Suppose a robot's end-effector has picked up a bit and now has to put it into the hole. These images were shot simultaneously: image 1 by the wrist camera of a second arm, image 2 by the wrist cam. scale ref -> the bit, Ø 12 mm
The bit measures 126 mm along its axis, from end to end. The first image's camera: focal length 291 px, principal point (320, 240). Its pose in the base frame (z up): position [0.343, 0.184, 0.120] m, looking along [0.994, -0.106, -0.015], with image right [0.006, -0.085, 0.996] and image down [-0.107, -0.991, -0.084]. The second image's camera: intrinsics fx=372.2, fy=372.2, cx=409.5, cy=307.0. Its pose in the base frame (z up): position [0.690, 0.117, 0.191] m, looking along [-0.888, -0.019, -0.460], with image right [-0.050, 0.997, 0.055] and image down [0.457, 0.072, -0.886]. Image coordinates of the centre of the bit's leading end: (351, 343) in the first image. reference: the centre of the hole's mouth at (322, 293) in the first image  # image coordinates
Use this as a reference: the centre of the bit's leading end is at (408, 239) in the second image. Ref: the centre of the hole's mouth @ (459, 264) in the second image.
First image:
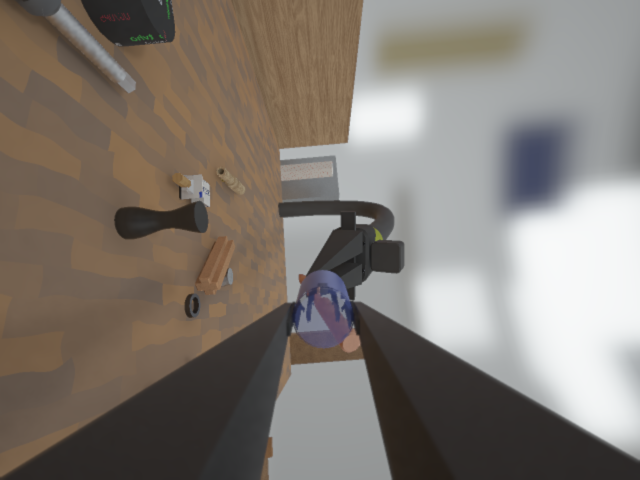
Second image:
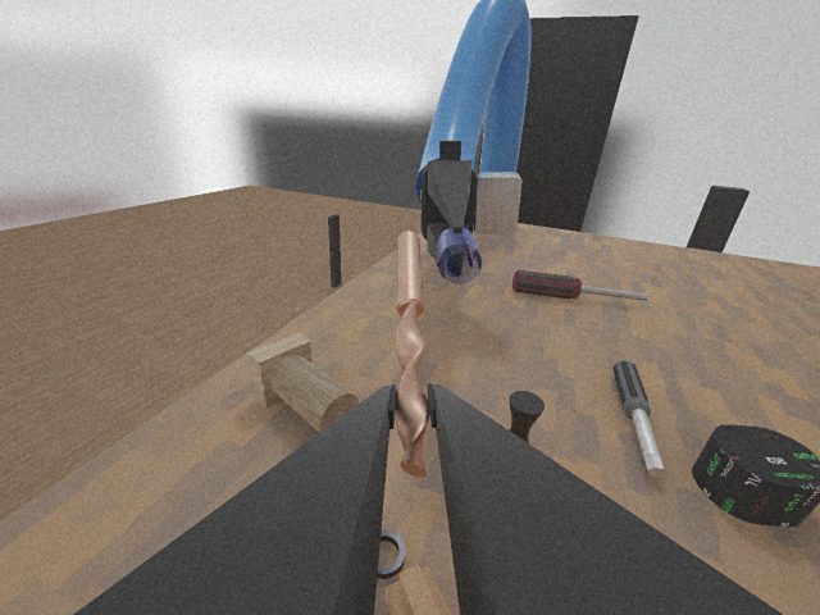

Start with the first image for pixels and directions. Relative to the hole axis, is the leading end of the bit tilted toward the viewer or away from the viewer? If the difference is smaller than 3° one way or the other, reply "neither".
away
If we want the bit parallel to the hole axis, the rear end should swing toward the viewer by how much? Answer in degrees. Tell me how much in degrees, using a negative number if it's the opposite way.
-6
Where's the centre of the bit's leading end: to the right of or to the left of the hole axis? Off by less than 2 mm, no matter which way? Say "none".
right
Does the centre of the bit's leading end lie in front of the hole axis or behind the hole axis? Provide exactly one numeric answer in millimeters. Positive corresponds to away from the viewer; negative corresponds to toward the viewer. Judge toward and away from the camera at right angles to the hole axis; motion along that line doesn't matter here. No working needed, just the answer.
+30
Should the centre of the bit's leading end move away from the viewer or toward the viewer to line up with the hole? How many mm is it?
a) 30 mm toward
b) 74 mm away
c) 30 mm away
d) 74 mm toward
a
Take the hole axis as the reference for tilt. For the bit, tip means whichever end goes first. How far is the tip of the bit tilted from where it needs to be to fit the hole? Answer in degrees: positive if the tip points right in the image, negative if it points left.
+15°
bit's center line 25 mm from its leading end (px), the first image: (336, 323)
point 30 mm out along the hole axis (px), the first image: (322, 279)
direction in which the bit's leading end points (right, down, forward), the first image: [0.26, 0.16, -0.95]
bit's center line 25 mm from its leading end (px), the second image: (409, 267)
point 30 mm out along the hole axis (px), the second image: (464, 286)
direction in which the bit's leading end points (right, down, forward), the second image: [-0.02, -0.67, 0.74]
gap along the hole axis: 2 mm
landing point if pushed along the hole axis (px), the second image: (408, 238)
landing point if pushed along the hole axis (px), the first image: (351, 345)
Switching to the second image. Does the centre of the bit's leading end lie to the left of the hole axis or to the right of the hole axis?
left
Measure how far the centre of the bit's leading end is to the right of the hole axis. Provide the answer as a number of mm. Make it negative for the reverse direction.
-28
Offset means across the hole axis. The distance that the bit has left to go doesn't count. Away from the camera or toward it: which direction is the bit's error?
Toward the camera.
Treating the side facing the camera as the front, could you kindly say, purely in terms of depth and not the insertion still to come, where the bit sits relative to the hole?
In front of it
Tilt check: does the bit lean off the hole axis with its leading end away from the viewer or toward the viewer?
toward
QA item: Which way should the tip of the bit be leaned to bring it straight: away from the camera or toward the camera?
The tip should be leaned 15° away from the camera.
